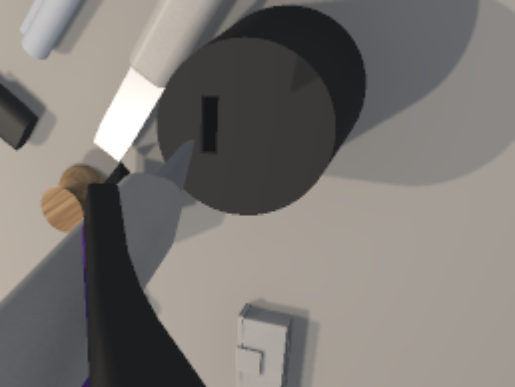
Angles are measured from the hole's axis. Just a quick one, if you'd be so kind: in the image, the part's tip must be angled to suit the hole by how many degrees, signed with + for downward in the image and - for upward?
-8°
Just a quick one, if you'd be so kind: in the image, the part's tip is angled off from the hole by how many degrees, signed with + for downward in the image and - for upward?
+8°
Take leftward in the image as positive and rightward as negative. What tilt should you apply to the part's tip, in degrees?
-8°
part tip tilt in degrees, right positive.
-8
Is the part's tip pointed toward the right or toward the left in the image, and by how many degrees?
Toward the left, 8°
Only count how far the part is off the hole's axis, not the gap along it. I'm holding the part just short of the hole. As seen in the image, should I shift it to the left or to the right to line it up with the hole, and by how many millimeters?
To the left, 4.5 mm
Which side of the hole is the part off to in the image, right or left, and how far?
Right, 4.5 mm
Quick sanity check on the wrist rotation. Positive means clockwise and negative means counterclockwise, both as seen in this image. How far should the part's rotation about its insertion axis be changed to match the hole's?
-11°
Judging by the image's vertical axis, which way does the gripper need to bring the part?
Down
